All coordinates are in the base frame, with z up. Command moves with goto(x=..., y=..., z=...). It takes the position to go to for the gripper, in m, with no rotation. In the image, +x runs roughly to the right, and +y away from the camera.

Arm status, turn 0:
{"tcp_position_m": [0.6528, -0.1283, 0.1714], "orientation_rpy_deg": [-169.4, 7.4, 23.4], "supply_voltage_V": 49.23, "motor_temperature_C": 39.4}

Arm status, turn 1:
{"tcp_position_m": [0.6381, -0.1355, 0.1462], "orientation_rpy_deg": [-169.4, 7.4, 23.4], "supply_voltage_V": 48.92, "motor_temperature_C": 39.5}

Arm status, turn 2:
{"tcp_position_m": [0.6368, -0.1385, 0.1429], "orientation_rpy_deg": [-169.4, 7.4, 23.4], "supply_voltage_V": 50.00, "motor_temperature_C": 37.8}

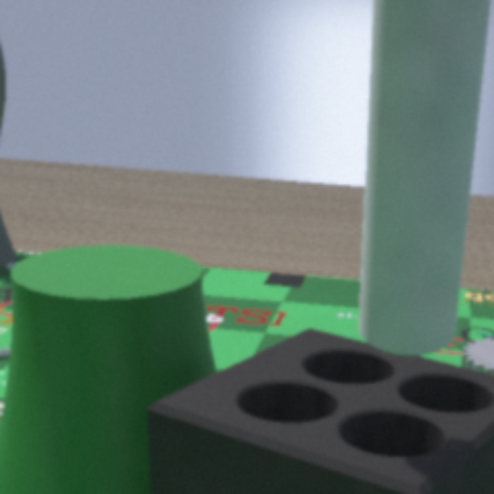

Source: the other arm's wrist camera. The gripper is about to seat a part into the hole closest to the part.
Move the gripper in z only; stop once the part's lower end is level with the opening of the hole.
goto(x=0.6368, y=-0.1385, z=0.1159)
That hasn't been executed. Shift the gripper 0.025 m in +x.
goto(x=0.6618, y=-0.1385, z=0.1429)
